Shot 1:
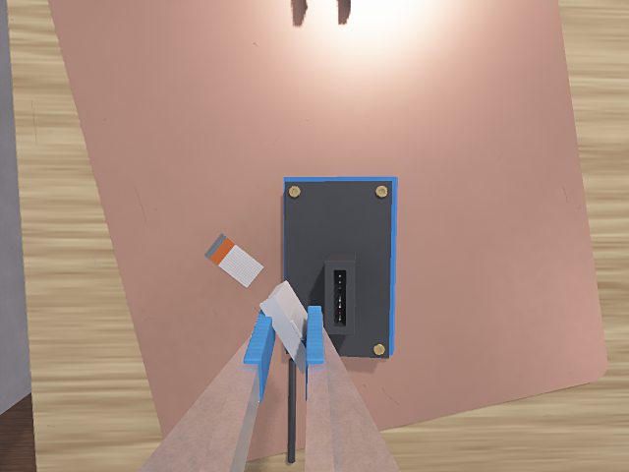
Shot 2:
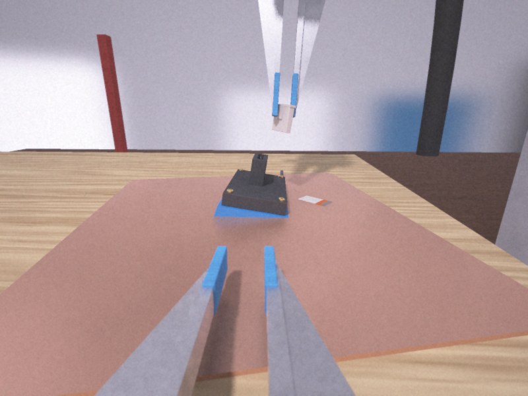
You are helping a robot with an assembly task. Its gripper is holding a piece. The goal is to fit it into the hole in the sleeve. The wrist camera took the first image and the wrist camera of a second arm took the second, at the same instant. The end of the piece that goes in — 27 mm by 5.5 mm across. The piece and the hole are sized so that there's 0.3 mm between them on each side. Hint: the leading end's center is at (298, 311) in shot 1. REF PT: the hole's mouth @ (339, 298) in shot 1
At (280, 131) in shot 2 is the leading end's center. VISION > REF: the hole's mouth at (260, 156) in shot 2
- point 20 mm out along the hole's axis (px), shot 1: (337, 310)

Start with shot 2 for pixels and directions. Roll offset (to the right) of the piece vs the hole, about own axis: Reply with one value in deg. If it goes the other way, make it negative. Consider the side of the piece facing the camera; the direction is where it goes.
+31

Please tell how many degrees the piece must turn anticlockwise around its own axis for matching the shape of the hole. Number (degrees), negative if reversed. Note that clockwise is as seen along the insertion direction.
-31
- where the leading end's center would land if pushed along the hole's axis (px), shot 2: (275, 159)
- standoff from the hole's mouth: 2.83 cm
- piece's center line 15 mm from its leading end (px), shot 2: (283, 115)
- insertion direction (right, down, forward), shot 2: [-0.15, 0.94, 0.31]
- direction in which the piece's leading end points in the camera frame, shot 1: [0.10, -0.14, 0.99]
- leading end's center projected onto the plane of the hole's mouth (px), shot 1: (307, 294)
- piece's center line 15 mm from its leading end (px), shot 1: (292, 324)
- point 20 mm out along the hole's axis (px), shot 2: (263, 137)

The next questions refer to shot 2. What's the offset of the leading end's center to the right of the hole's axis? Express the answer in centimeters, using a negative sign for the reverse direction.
+1.56

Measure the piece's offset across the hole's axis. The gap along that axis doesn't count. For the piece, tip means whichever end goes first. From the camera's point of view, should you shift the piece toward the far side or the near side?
The far side

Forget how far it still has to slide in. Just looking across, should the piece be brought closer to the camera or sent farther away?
farther away

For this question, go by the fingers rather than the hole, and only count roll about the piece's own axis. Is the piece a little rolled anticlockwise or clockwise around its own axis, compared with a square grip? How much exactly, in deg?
anticlockwise, 31°

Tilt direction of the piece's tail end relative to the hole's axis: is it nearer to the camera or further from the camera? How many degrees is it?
further, 3°
